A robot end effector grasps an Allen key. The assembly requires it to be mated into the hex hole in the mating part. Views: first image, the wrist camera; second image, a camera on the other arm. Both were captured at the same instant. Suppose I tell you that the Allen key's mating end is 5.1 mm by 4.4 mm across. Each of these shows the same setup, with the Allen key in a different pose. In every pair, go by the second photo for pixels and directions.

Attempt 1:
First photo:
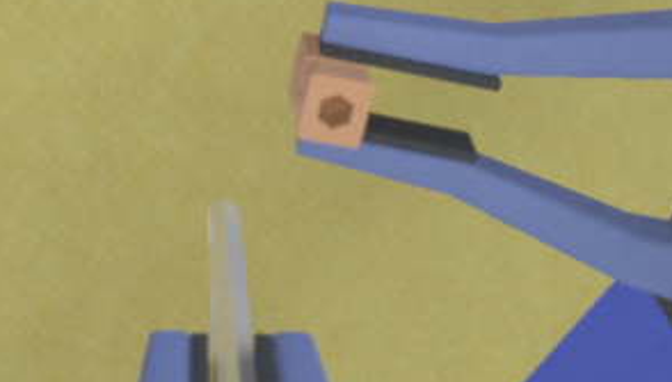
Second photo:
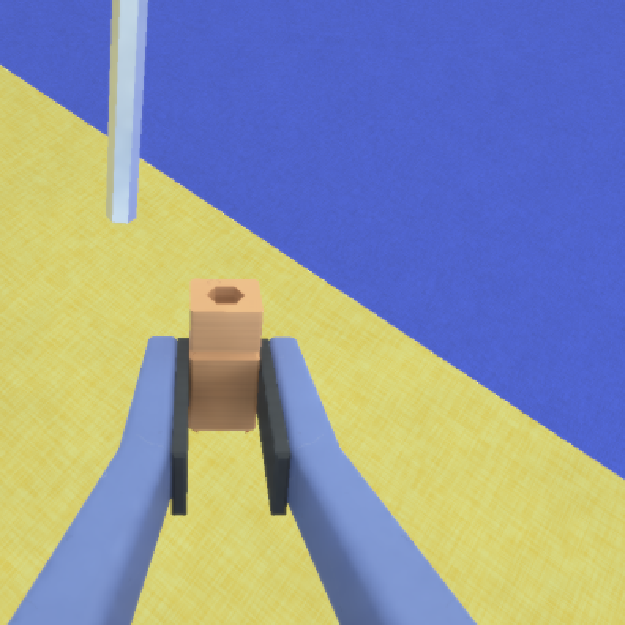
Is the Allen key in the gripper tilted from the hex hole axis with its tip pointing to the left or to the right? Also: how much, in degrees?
left, 4 deg
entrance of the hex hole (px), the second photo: [225, 294]

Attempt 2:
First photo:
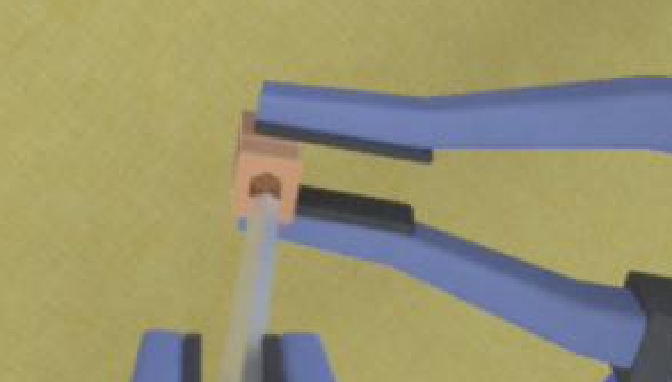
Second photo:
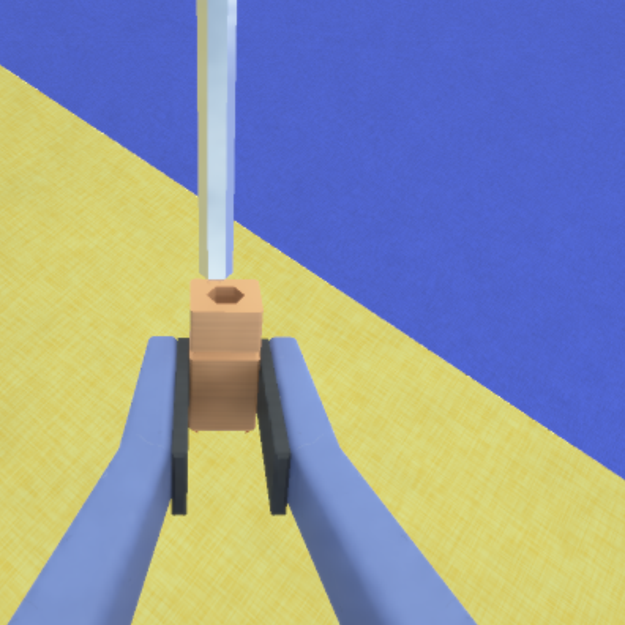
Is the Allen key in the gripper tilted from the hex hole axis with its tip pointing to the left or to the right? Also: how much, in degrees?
right, 1 deg
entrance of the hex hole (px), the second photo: [225, 294]

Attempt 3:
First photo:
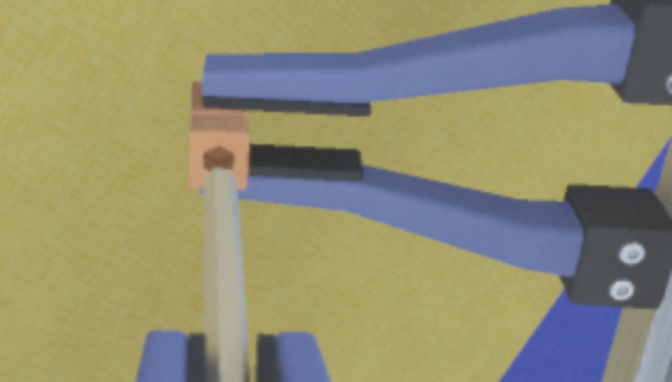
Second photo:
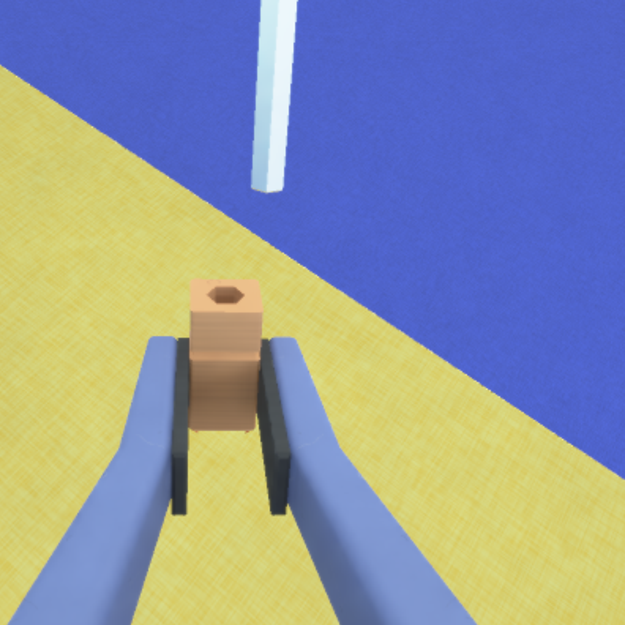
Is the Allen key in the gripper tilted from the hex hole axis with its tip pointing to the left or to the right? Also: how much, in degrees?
0 deg
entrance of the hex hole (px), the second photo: [225, 294]
